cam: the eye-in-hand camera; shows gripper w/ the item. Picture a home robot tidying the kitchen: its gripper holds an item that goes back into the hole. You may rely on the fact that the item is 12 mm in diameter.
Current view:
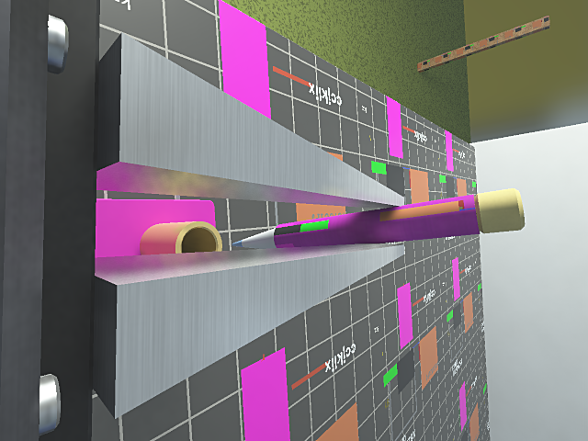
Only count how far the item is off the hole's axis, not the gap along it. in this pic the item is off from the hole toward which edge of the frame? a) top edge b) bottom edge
a

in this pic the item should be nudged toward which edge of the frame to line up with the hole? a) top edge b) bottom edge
b

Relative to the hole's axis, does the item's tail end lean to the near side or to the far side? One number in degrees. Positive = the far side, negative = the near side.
9

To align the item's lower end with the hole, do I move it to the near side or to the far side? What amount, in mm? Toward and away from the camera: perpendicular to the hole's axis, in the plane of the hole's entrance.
near side, 6 mm

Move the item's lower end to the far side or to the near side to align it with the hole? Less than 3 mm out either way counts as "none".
near side

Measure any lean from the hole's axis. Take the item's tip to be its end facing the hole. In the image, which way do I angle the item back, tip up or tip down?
Tip up

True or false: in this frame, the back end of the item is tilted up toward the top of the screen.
True
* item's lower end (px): (232,244)
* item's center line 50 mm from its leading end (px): (329,232)
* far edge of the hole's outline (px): (216,247)
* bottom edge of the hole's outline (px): (199,266)
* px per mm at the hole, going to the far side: 1.9
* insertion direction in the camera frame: [-0.76, 0.04, 0.65]
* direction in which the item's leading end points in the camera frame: [-0.85, 0.13, 0.51]
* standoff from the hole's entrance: 18 mm
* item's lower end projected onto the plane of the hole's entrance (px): (211,244)
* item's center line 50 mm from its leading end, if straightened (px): (318,246)
